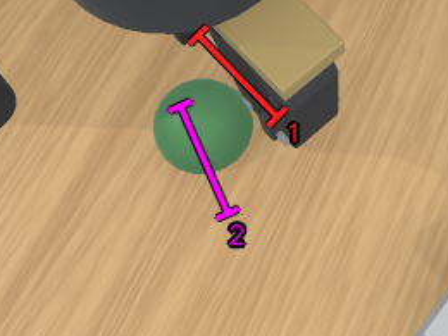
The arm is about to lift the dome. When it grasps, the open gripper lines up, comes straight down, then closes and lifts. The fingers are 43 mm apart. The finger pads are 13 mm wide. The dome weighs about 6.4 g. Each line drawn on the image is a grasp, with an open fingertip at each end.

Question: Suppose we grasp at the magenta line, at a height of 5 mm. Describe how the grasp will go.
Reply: A finger hits the dome on the way in.
